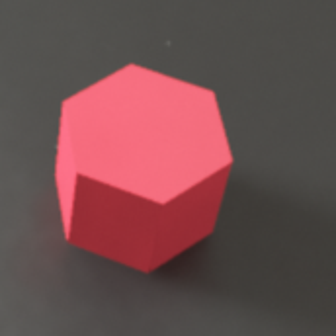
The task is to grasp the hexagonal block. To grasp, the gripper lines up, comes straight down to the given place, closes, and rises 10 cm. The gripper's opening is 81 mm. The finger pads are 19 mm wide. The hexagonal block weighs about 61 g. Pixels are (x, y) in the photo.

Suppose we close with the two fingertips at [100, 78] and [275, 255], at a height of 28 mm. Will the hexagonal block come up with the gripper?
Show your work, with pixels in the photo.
Way in: clear.
The fingers overlap it by 9 mm from their tips.
Width at the pads: 46 mm
Once gripped, the pads press on it head-on.
Weight: about 61 g
Center of mass: [139, 168], 7 mm horizontally from the middle of where it's gripped
The pads can hold that.
Answer: Yes.
